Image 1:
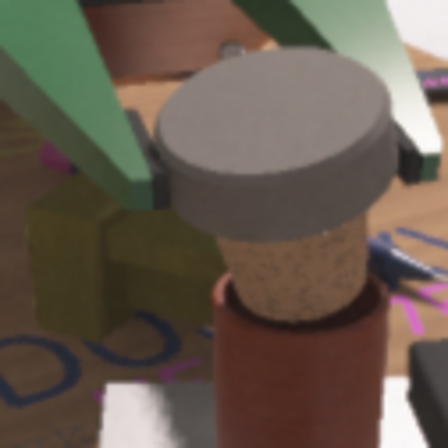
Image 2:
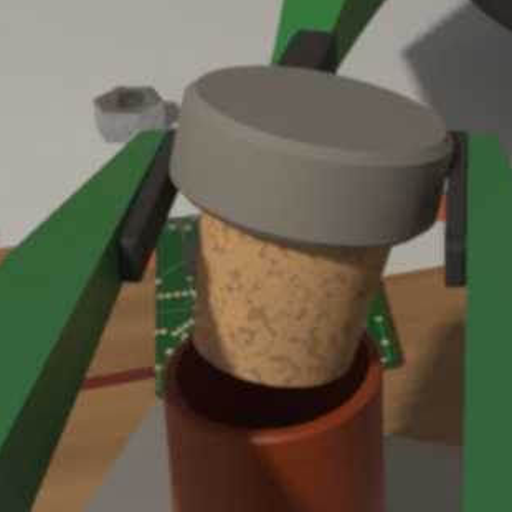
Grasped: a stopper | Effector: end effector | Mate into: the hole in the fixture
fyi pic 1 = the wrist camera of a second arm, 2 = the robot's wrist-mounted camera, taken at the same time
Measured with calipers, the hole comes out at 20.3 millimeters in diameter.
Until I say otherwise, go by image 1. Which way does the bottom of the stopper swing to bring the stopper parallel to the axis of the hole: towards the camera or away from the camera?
towards

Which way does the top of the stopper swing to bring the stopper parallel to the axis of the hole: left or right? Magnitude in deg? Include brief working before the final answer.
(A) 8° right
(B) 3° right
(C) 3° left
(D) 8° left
Bottom at [301, 275]
20 mm back along its center line: [278, 149]
If it were straight, that would be at [303, 129]
The difference has a component of 24.2 px left
At about 8.42 px/mm, that's 24.2 / 8.42 = 2.9 mm
Its top leans asin(2.9 / 20) = 8° that way, so its bottom points right
Answer: A

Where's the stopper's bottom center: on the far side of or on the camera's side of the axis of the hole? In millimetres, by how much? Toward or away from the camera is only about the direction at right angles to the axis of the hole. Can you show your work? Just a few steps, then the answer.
Image 1: bottom at [301, 275], hole at [301, 292]
Image 2: bottom at [273, 344], hole at [273, 364]
Let g be the gap along the axis, d the offset away from image 1's camera, and s the offset to the right in image 1
s ≈ -0.1 mm
In image 1 it looks 2.1 mm out along the axis: 0.88 g + 0.47 d = 2.1
In image 2 it looks 2.0 mm out along the axis: 0.8 g - 0.54 d + 0.26 s = 2.0
Solving: g = 2.5 mm, d = -0.1 mm
Answer: camera's side, 0.1 mm
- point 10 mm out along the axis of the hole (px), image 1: [302, 222]
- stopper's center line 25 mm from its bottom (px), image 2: [319, 117]
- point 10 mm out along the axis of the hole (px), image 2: [269, 282]
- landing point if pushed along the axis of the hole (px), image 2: [274, 364]
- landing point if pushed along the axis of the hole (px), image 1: [300, 292]
